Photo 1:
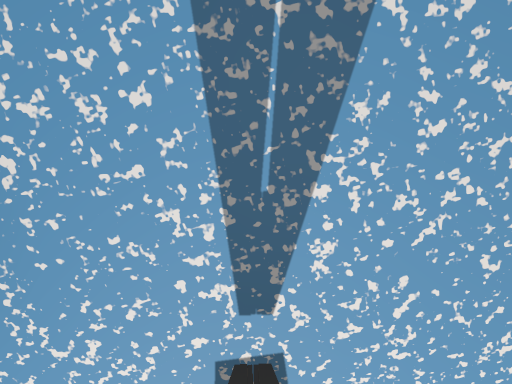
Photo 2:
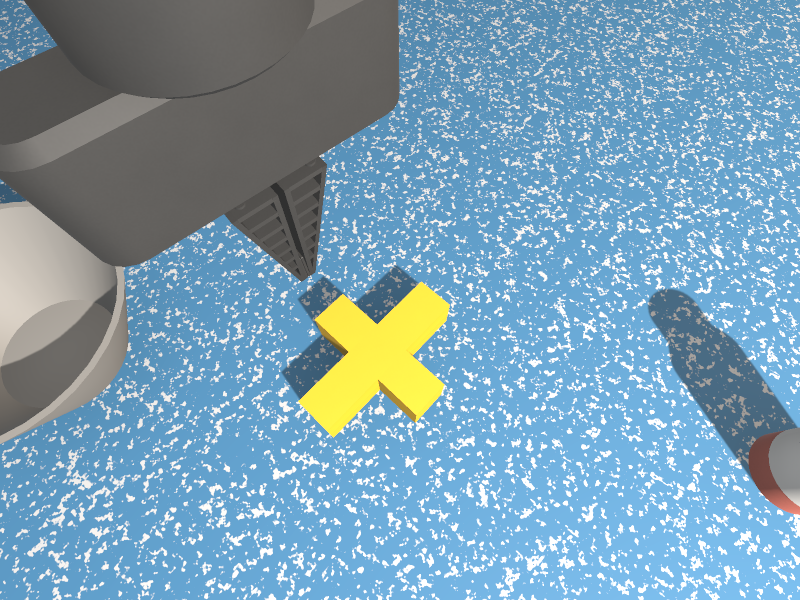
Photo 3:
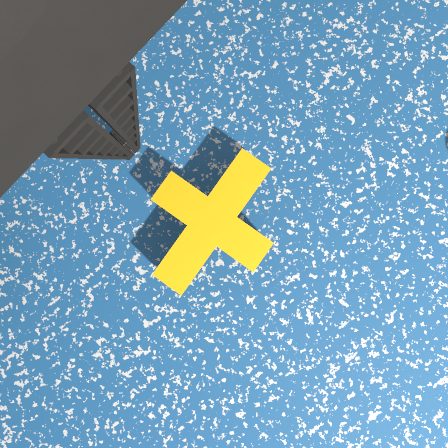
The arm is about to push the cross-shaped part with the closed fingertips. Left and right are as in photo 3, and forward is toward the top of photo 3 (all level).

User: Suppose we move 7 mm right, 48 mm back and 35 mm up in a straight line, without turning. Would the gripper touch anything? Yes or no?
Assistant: No
